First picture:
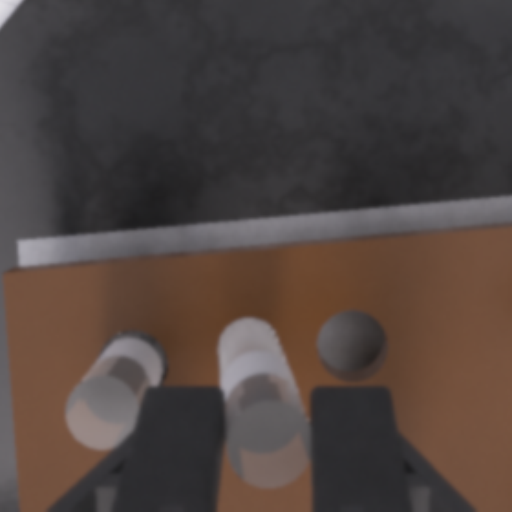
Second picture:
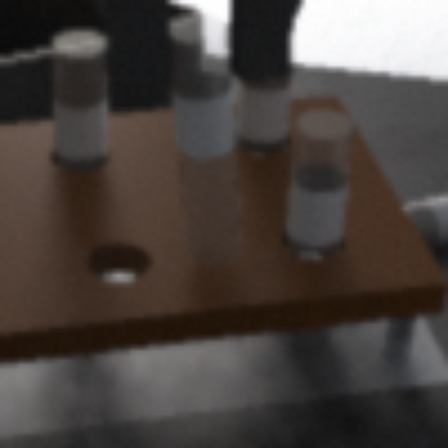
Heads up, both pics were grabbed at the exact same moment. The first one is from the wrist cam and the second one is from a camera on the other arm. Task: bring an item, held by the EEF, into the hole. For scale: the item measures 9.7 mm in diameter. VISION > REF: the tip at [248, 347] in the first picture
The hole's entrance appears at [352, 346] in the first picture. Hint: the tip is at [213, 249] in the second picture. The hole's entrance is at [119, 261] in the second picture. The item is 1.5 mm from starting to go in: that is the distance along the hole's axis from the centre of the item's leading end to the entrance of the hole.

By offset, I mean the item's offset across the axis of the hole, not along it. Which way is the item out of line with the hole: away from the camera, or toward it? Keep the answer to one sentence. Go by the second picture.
It is out of line away from the camera.
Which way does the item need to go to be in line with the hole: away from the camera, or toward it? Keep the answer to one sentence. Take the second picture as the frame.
It needs to go toward the camera.
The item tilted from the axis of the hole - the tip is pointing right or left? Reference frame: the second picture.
right
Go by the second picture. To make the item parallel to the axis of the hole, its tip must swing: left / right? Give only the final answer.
left
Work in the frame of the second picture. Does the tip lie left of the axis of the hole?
no
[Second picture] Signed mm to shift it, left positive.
16.1 mm
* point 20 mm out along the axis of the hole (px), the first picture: [362, 380]
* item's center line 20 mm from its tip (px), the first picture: [256, 384]
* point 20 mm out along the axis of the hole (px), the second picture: [120, 162]
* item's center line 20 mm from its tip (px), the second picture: [206, 150]
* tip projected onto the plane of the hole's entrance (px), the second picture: [213, 256]
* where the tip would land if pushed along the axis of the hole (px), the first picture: [249, 345]
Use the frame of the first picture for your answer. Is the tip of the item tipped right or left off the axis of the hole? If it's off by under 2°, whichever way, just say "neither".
left
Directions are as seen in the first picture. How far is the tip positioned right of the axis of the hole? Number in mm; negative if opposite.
-16.3
